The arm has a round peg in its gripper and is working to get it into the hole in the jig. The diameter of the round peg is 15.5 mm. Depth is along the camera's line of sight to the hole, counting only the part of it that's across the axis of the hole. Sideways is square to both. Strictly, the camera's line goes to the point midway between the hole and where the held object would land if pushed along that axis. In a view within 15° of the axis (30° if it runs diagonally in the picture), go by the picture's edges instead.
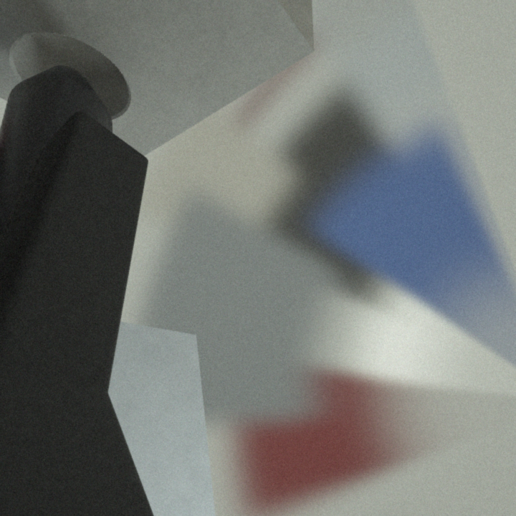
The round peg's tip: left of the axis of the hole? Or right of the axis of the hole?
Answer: left

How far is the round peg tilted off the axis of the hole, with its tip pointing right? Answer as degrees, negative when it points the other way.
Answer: -4

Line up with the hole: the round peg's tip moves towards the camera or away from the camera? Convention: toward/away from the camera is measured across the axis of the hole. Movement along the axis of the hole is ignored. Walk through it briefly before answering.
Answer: Tip at (67, 84), hole at (73, 83)
Gap along the axis ≈ 1.9 mm
Pushed straight in, it lands at (70, 76)
Its miss has a component of 4.5 px towards the camera
Scale that way ≈ 3.69 px/mm
Offset = 4.5 / 3.69 = 1.2 mm
Answer: away

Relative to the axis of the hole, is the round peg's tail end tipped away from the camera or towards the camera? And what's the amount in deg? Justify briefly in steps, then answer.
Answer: Tip at (67, 84)
10 mm back along its center line: (62, 122)
If it were straight, that would be at (55, 129)
The difference has a component of 7.8 px towards the camera
At about 3.42 px/mm, that's 7.8 / 3.42 = 2.3 mm
Its tail end leans asin(2.3 / 10) = 13° that way, so its tip points away from the camera
Answer: 13° towards

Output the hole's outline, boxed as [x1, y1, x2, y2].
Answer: [12, 34, 128, 120]

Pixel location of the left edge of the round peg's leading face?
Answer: (45, 75)

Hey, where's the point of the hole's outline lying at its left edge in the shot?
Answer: (12, 56)

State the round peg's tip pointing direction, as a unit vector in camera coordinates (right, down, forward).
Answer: [-0.16, -0.86, 0.48]
